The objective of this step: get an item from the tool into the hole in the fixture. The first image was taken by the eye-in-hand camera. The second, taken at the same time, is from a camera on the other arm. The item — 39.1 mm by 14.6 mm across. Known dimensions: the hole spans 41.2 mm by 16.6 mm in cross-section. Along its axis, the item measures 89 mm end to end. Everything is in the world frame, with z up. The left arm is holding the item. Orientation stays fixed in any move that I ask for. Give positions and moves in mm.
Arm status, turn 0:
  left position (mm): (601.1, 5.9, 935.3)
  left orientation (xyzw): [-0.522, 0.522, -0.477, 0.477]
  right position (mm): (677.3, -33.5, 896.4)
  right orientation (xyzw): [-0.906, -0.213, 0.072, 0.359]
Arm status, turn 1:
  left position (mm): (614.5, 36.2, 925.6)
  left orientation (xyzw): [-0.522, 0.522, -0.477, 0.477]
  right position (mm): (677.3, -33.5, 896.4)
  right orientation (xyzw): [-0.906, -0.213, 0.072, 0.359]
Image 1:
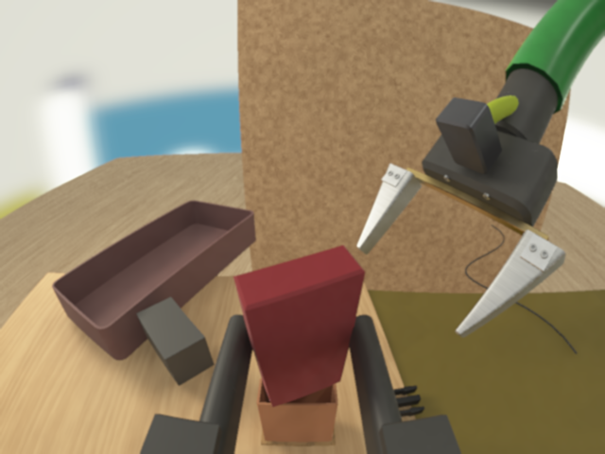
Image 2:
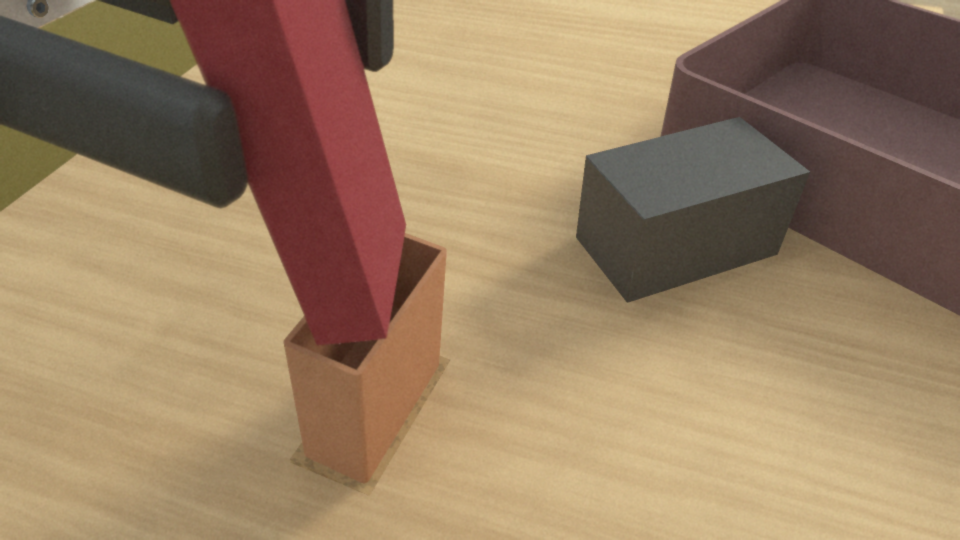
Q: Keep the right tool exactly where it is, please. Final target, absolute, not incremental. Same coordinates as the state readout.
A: (677.3, -33.5, 896.4)
